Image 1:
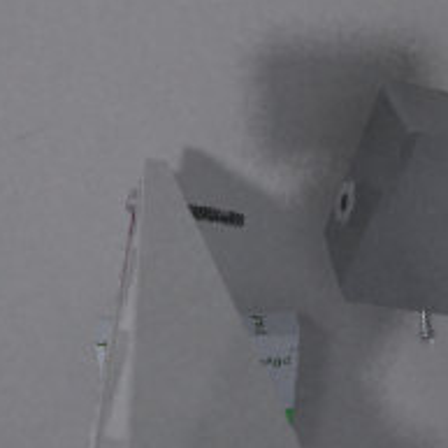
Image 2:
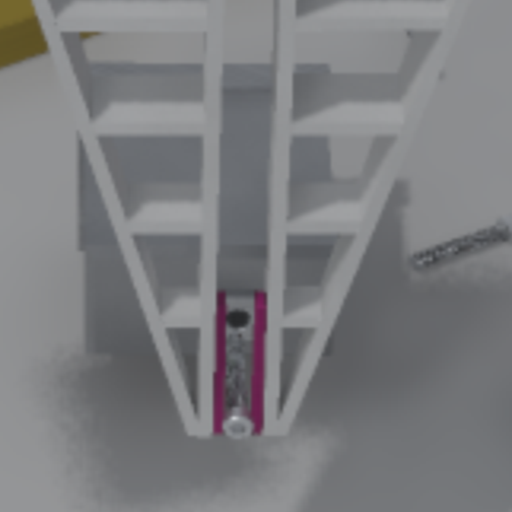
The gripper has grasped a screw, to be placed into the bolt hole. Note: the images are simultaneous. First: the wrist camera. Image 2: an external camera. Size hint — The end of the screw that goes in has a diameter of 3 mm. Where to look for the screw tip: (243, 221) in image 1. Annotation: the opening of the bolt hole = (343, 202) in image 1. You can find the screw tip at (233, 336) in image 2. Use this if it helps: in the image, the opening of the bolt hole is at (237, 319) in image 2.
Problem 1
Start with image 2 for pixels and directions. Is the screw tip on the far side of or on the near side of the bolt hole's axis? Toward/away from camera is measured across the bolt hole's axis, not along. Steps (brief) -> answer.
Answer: Image 2: tip at (233, 336), bolt hole at (237, 319)
Image 1: tip at (243, 221), bolt hole at (343, 202)
Let g be the gap along the axis, d the offset away from image 2's camera, and s the offset to the right in image 2
s ≈ -0.8 mm
In image 2 it looks 2.7 mm out along the axis: 0.64 g + 0.77 d = 2.7
In image 1 it looks 17.8 mm out along the axis: 0.94 g + 0.31 d + 0.16 s = 17.8
Solving: g = 24.7 mm, d = -17.0 mm
Answer: near side
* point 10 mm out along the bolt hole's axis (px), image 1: (300, 193)
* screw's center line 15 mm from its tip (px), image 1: (165, 206)
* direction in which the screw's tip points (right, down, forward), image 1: [0.97, 0.20, 0.13]
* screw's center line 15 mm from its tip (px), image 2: (236, 398)
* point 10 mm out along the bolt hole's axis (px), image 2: (239, 358)
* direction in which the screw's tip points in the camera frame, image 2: [-0.03, -0.63, 0.78]
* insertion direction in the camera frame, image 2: [-0.03, -0.63, 0.78]
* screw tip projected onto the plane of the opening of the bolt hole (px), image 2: (229, 240)
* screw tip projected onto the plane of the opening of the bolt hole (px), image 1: (363, 242)
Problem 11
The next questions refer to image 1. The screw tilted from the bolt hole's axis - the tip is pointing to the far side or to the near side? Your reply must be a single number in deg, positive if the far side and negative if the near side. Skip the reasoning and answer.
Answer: 0
